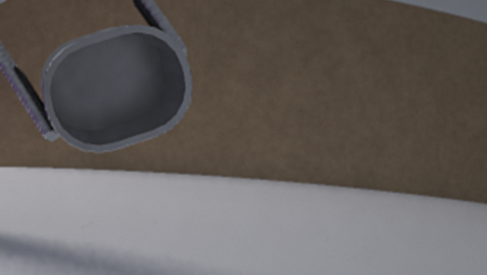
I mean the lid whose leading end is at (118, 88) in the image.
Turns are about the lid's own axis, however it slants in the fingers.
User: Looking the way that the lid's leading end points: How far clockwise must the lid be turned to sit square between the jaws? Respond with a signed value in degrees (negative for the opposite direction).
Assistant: +15
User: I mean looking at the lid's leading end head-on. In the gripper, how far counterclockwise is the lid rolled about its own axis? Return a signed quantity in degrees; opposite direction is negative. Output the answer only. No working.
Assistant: -15
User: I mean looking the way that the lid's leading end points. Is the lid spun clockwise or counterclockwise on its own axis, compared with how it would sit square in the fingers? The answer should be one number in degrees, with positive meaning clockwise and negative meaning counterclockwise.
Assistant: -15
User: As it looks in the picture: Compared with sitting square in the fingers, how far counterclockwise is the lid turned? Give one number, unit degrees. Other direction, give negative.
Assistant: -15
